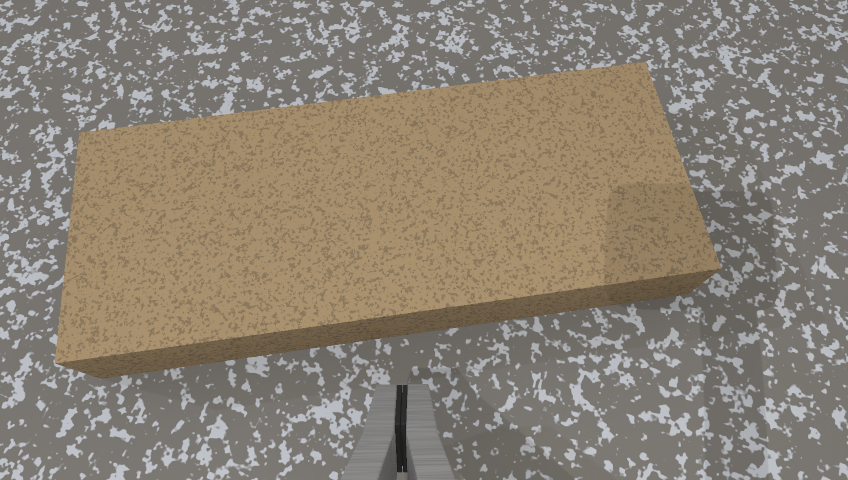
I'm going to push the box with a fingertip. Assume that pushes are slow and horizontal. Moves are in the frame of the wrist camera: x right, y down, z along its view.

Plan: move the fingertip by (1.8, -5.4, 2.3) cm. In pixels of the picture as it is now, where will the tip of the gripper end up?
(467, 204)

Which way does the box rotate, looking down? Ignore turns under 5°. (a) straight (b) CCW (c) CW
b

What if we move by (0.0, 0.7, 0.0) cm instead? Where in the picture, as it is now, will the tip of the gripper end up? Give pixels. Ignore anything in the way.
(403, 433)
